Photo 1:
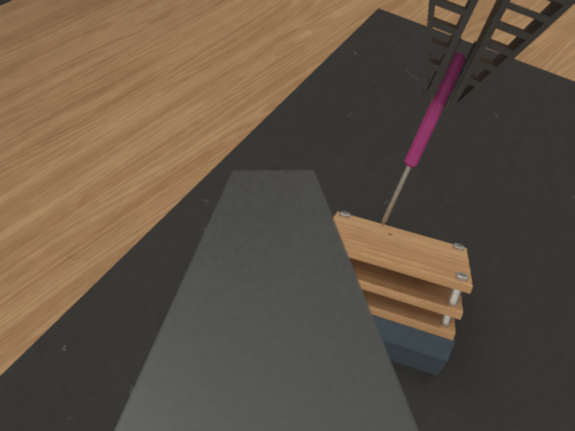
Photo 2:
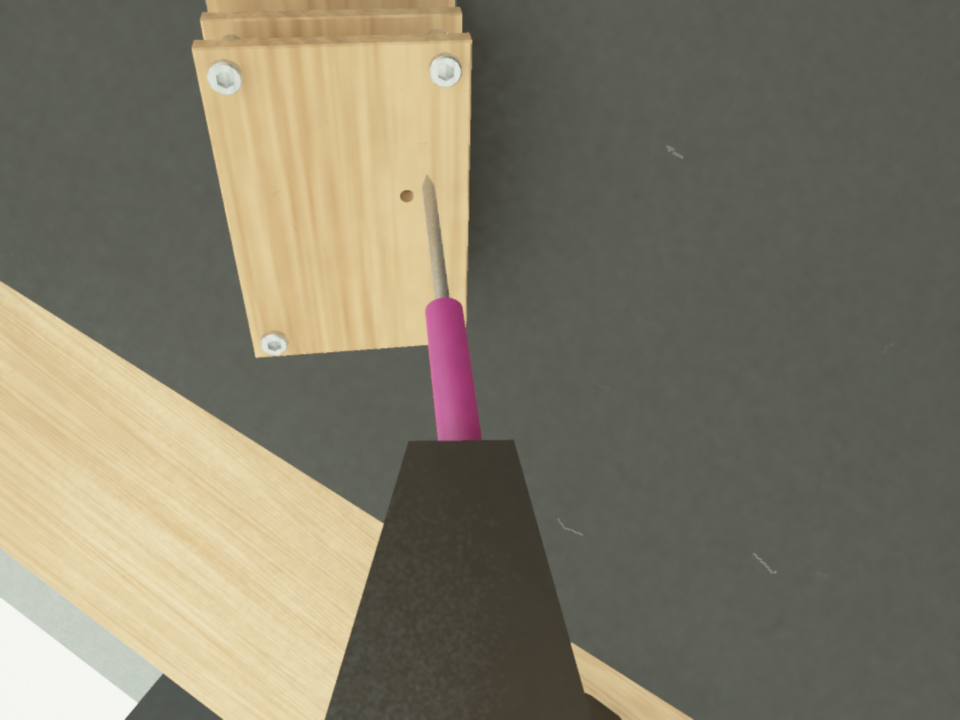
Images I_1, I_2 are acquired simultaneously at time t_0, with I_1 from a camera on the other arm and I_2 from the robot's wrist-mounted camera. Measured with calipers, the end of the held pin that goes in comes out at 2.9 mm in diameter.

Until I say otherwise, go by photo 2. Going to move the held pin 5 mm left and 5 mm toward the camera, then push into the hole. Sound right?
No. That move goes the wrong way. Tilt the held pin's back end 2° right and 8° toward the camera, pivoting on its tip. Shift the held pin 5 mm left and 5 mm away from the camera. Then slide it straight in.
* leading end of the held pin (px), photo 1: (381, 226)
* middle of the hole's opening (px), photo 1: (390, 234)
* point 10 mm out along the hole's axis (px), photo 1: (394, 218)
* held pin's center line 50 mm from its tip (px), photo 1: (416, 149)
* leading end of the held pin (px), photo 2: (426, 175)
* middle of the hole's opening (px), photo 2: (407, 196)
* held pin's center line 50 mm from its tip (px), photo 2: (448, 344)
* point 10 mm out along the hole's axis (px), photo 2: (410, 219)
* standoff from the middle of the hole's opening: 2 mm
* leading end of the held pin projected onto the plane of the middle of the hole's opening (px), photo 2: (426, 171)
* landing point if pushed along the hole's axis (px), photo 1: (380, 228)
